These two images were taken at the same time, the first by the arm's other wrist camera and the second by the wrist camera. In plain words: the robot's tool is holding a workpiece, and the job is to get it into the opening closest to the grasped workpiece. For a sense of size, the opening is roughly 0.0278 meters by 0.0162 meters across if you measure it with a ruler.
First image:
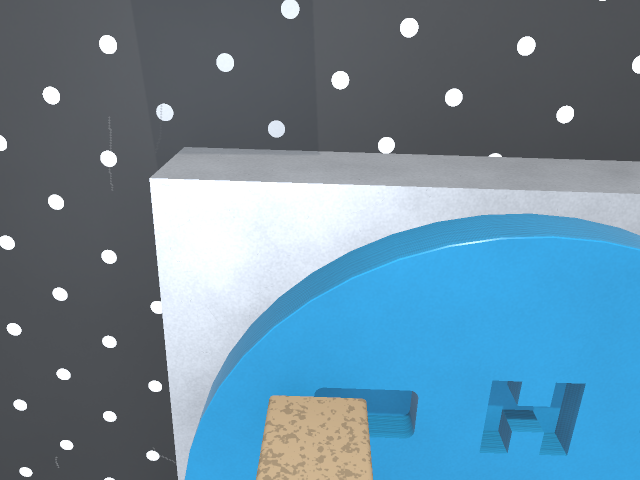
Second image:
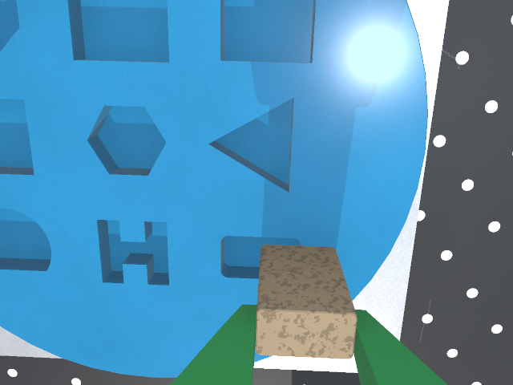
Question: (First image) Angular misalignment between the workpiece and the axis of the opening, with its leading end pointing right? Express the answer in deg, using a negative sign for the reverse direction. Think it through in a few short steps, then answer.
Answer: Leading end at (317, 417)
20 mm back along its center line: (315, 476)
If it were straight, that would be at (315, 476)
The difference has a component of 0.3 px left
At about 4.3 px/mm, that's 0.3 / 4.3 = 0.1 mm
Its rear end leans asin(0.1 / 20) = 0° that way
=> 0
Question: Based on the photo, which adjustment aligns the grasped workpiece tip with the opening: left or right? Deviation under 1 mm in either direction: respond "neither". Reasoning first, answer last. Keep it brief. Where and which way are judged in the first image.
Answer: Leading end at (317, 417), opening at (365, 413)
Gap along the axis ≈ 2.5 mm
Pushed straight in, it lands at (317, 411)
Its miss has a component of 47.4 px left
Scale that way ≈ 3.69 px/mm
Offset = 47.4 / 3.69 = 12.8 mm
=> right
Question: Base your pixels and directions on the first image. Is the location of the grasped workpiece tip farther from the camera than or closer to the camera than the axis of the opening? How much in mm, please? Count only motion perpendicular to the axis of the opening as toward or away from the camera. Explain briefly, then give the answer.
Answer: The first image: leading end at (317, 417), opening at (365, 413)
The second image: leading end at (297, 263), opening at (260, 258)
Let g be the gap along the axis, d the offset away from the first image's camera, and s the offset to the right in the first image
s ≈ -12.8 mm
In the first image it looks 0.2 mm out along the axis: 0.65 g + 0.76 d + 0.05 s = 0.2
In the second image it looks 0.9 mm out along the axis: 0.44 g - 0.89 d + 0.09 s = 0.9
Solving: g = 2.5 mm, d = -1.1 mm
=> 1.1 mm closer
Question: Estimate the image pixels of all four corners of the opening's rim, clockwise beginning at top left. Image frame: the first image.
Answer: (314, 387), (419, 390), (413, 438), (313, 435)
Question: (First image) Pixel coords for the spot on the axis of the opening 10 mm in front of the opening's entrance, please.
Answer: (367, 440)
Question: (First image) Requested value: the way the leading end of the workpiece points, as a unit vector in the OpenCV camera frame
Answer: [0.02, -0.38, 0.93]
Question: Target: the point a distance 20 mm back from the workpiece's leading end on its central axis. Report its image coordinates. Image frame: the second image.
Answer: (300, 294)
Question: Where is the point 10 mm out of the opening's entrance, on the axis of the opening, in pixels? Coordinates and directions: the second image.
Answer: (259, 271)
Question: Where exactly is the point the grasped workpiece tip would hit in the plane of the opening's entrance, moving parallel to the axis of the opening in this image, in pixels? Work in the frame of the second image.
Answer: (297, 260)
